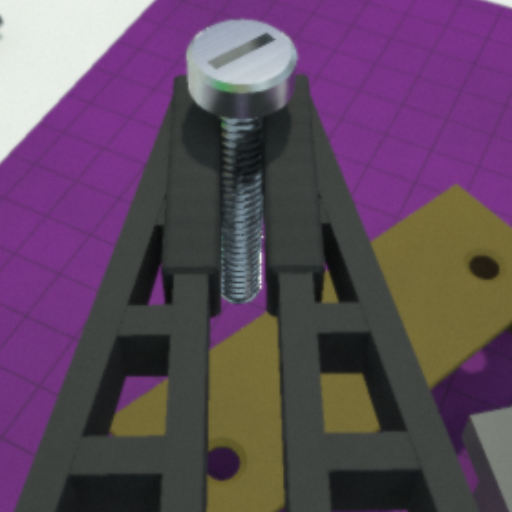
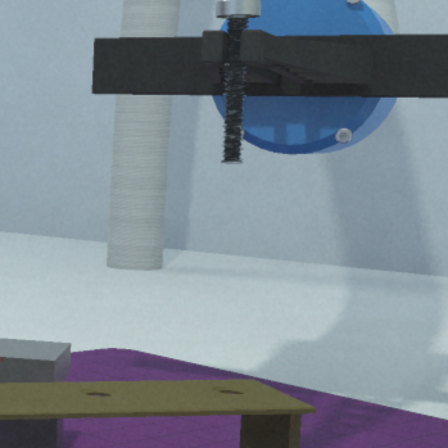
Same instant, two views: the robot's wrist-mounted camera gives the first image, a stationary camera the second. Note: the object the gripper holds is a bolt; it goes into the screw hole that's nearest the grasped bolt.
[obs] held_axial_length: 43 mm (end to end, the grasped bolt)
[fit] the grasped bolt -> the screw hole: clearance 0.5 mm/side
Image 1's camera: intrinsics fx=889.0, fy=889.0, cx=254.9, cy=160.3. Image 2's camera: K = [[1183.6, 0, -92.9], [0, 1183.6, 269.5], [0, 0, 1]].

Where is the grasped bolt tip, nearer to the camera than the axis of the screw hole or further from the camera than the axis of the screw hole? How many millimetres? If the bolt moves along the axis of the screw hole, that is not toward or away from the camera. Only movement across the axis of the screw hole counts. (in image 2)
3 mm further
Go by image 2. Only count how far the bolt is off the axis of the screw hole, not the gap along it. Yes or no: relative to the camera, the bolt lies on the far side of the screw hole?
Yes
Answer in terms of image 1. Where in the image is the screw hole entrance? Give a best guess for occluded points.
[221, 461]
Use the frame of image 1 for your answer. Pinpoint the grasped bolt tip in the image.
[238, 287]
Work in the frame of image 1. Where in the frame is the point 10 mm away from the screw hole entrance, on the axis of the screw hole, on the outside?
[220, 437]
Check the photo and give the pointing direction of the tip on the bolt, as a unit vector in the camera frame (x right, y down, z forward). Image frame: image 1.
[-0.02, 0.68, 0.74]
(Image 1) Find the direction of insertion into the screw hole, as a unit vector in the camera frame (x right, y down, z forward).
[-0.01, 0.68, 0.74]
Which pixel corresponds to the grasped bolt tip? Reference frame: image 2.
[231, 163]
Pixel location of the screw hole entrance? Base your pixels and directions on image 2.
[230, 390]
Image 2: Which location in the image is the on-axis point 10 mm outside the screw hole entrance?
[232, 353]
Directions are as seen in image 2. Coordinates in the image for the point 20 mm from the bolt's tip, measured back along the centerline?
[234, 87]
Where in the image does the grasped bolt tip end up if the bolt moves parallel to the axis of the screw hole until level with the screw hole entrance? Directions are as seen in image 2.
[219, 387]
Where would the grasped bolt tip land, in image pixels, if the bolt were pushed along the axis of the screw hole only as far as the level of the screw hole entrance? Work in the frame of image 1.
[239, 472]
